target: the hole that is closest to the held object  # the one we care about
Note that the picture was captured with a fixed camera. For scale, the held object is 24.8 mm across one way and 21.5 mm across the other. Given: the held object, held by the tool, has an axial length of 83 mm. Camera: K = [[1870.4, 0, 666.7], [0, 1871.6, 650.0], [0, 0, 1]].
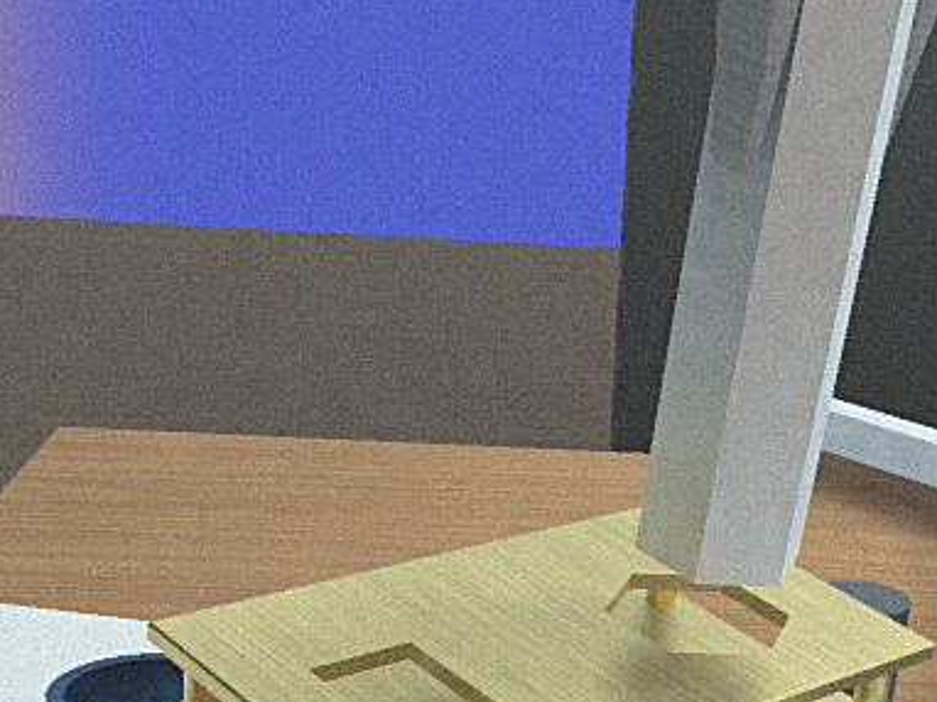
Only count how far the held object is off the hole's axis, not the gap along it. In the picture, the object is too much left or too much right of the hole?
Too much right

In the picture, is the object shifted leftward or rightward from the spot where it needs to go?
It's shifted rightward.
